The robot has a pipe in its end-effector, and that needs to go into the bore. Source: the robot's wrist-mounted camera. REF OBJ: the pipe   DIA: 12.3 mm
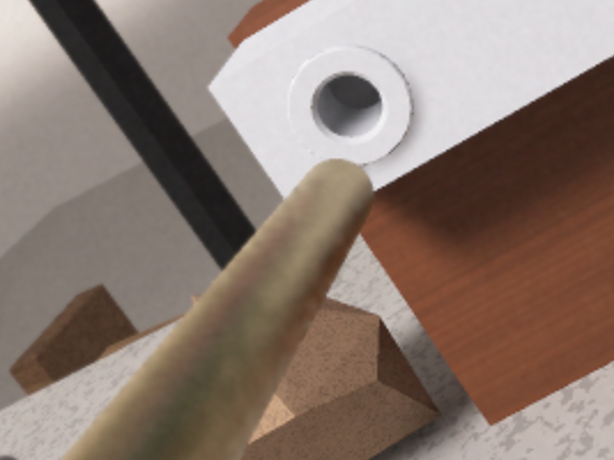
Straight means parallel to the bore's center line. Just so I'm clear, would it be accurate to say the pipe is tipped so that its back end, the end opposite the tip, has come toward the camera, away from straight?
Yes

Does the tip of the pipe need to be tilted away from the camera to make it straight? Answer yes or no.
no

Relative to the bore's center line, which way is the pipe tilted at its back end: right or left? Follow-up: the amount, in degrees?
6 deg left

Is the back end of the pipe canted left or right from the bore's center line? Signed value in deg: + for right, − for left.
-6

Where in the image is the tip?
(337, 195)

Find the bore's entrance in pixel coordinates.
(349, 108)

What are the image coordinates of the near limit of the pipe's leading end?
(348, 160)

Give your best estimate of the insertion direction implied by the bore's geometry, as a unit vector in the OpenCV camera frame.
[0.00, -0.24, 0.97]

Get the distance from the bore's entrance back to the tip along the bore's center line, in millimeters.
39

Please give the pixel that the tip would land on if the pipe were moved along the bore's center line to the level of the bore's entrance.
(359, 117)

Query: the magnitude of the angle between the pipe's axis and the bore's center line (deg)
9
